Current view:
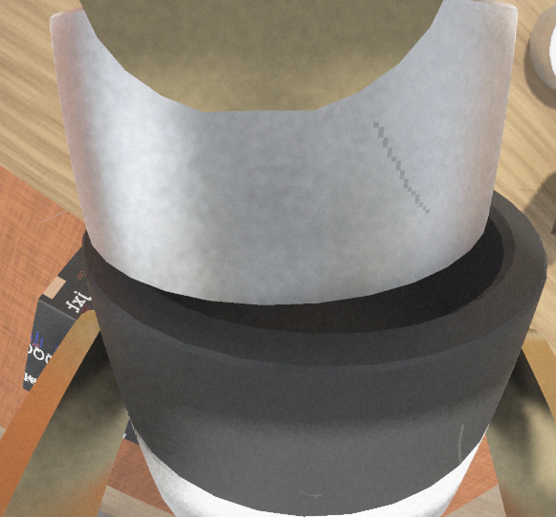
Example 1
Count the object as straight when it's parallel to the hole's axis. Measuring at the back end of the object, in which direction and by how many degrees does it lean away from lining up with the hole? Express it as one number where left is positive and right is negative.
+2.0°

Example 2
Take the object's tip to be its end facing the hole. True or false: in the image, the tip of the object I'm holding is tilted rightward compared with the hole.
True

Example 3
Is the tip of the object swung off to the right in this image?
Yes.

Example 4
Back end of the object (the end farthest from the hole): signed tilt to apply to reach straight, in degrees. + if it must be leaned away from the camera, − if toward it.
1.6°

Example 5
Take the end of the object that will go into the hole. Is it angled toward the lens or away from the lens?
Away from the lens

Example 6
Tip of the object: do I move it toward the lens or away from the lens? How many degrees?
Toward the lens, 1.6°

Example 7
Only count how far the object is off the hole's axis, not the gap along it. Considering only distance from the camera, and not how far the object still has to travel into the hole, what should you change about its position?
Move it farther from the camera

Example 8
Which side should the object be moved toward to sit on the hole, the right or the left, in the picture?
right

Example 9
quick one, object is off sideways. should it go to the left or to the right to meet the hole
to the right

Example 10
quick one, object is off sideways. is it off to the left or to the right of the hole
to the left
